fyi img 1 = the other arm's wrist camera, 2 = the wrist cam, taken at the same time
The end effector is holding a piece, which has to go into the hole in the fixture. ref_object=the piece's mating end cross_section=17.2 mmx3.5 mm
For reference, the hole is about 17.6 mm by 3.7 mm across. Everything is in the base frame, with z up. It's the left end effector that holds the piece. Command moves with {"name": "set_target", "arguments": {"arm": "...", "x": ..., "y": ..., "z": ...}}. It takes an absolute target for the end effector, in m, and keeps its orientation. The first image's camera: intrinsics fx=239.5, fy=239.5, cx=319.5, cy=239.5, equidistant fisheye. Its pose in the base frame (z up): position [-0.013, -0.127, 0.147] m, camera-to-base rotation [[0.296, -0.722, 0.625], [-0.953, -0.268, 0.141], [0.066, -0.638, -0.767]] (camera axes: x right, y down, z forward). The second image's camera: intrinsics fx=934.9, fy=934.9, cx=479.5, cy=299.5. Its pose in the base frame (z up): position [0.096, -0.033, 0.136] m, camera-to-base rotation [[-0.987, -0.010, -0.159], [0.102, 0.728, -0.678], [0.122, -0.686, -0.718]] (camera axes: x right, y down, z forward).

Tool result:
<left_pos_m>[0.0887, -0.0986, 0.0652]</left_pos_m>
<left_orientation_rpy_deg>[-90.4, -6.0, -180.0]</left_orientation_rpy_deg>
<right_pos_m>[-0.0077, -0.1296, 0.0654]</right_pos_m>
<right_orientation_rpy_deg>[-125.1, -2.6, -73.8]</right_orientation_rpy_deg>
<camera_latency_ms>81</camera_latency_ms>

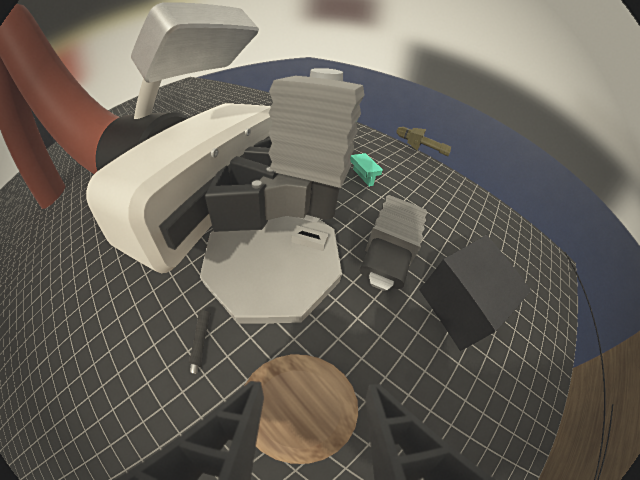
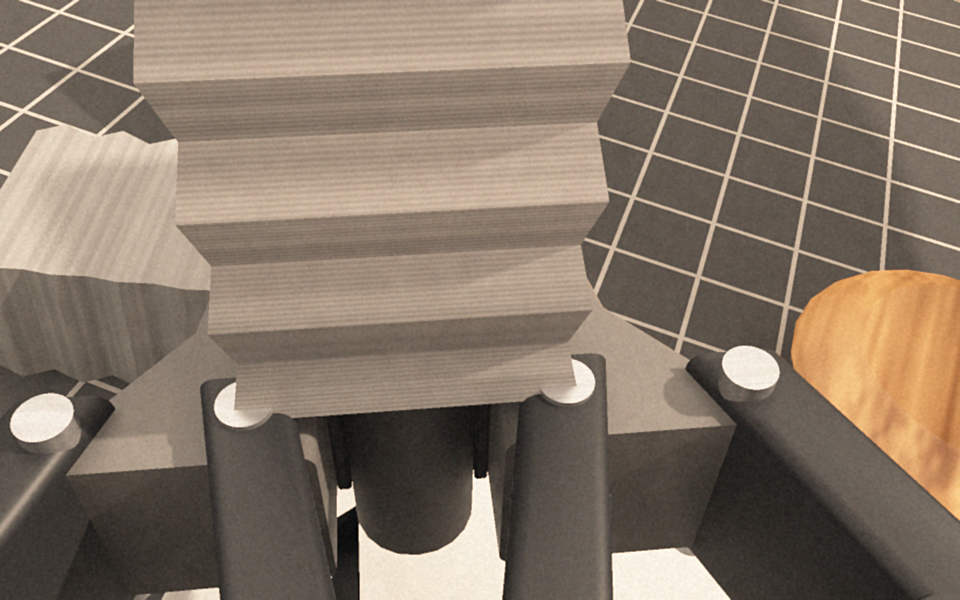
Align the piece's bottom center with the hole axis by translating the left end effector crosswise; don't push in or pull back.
{"name": "set_target", "arguments": {"arm": "left", "x": 0.0961, "y": -0.0984, "z": 0.0652}}
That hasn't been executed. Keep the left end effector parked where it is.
{"name": "set_target", "arguments": {"arm": "left", "x": 0.0887, "y": -0.0986, "z": 0.0652}}
